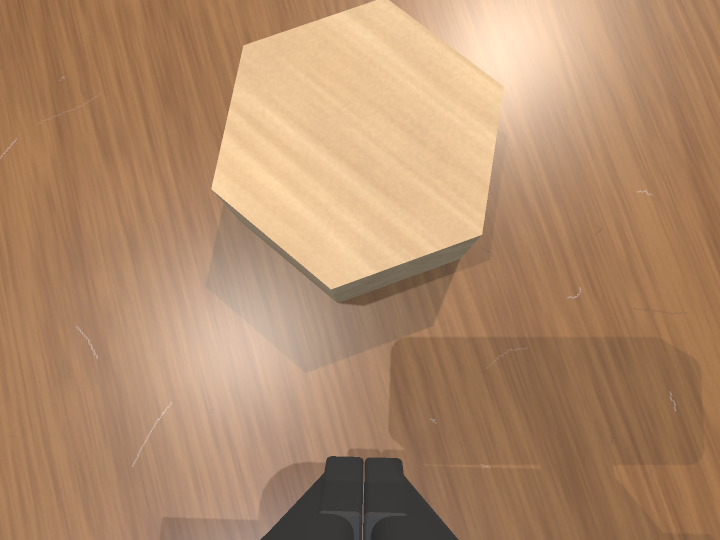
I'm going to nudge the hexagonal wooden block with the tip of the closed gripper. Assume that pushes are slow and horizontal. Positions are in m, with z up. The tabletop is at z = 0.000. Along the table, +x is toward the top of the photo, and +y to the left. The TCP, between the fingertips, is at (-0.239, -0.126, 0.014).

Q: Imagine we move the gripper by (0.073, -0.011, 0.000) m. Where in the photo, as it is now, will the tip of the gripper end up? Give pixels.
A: (413, 161)

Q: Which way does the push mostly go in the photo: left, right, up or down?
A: up

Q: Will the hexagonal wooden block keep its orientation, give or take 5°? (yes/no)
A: no
